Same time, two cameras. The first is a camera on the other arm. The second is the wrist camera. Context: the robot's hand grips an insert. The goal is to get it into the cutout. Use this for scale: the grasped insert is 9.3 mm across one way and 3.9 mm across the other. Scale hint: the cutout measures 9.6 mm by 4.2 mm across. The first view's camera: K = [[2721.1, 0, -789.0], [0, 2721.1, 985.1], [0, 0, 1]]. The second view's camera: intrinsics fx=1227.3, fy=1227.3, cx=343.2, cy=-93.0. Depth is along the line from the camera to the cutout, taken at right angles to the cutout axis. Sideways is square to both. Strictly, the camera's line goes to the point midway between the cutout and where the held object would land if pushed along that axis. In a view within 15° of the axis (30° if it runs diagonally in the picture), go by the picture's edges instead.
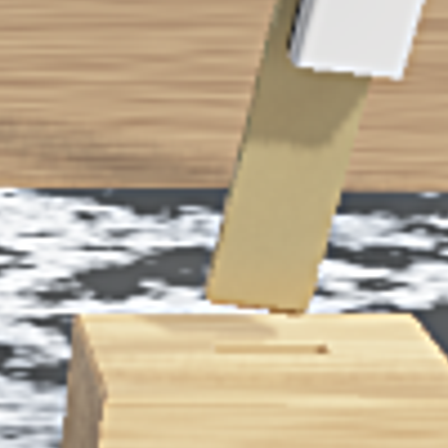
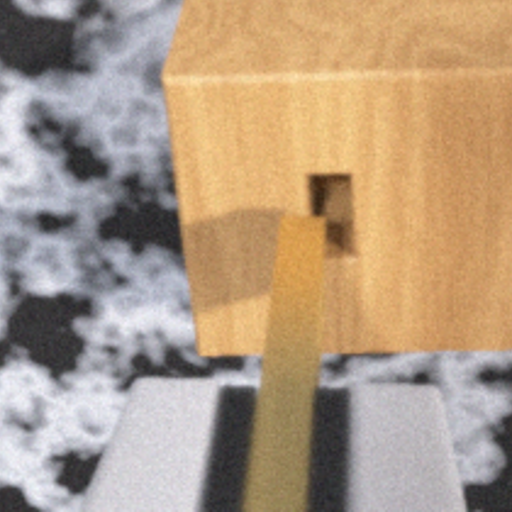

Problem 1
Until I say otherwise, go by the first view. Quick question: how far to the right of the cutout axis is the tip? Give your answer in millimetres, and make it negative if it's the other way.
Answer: -2

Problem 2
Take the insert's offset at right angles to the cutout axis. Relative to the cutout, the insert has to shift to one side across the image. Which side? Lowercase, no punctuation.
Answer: right

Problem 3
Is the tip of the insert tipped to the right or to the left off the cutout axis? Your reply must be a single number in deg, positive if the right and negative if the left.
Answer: -7

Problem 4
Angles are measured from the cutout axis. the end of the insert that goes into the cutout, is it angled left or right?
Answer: left

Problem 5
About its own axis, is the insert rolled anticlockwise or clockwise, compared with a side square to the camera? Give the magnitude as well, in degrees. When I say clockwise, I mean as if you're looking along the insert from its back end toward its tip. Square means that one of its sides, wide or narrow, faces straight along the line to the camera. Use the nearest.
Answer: 8 degrees anticlockwise
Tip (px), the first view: [254, 307]
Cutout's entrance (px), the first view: [271, 348]
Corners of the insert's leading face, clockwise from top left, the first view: [209, 298], [296, 309], [298, 316], [211, 305]
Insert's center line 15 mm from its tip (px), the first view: [295, 145]
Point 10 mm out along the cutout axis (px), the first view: [285, 240]
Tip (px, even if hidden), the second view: [303, 257]
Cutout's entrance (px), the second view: [329, 218]
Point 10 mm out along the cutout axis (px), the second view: [325, 296]
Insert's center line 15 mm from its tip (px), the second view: [293, 370]
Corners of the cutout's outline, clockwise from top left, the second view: [303, 176], [350, 175], [355, 259], [310, 260]
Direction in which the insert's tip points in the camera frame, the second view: [0.02, -0.31, 0.95]
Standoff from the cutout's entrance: 3 mm
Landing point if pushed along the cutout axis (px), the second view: [305, 233]
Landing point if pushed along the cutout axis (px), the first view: [249, 341]

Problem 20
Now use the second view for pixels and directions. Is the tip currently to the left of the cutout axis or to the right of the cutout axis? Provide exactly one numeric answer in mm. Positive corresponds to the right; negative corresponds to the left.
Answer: -2

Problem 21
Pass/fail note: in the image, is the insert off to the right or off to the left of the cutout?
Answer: Off to the left
